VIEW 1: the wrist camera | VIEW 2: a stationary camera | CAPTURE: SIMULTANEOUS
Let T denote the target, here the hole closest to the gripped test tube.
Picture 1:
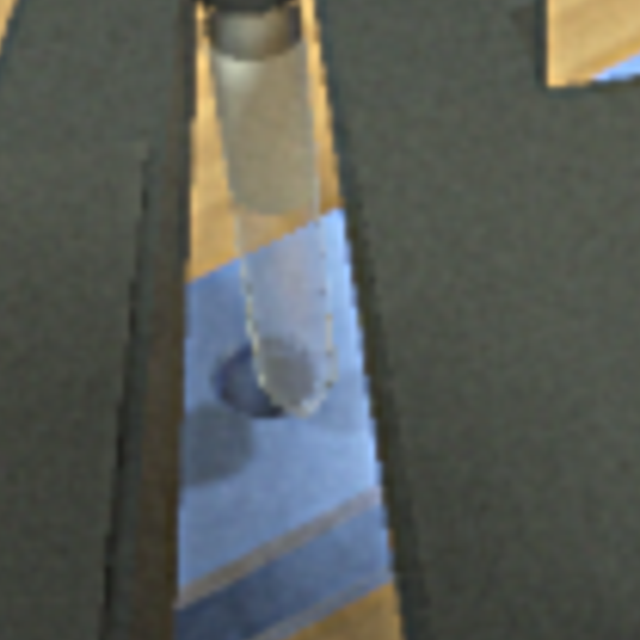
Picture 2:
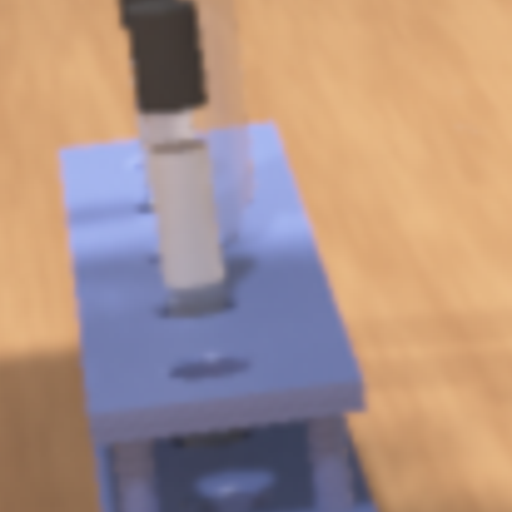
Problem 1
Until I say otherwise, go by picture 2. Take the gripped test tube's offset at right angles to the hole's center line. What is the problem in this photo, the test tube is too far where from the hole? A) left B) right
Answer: B
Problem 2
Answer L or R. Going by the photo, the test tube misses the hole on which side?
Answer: R
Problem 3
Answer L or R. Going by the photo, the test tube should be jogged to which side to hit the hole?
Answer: L
